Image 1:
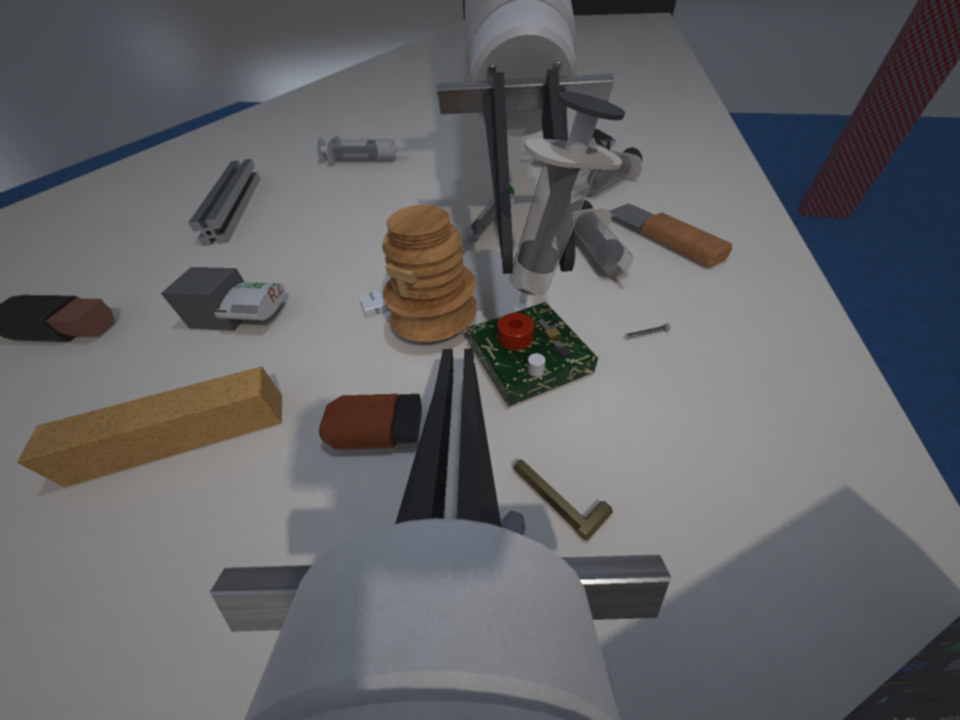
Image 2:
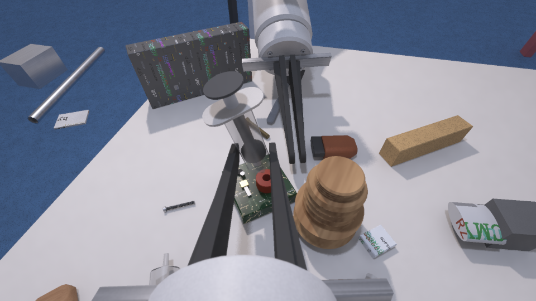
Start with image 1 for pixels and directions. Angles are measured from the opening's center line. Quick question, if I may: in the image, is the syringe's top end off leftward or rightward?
It is off 14° rightward.
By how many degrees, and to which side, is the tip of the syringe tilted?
14° to the left
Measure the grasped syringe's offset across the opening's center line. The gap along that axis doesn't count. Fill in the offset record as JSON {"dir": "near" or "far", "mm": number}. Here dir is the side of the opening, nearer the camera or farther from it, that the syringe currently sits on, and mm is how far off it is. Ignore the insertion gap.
{"dir": "far", "mm": 2.5}
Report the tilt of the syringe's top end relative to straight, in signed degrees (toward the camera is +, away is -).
-2°
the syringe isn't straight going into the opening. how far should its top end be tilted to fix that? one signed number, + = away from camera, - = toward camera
-2°
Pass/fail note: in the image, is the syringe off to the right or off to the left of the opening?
Off to the right
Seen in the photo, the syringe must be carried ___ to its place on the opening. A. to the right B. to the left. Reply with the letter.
B
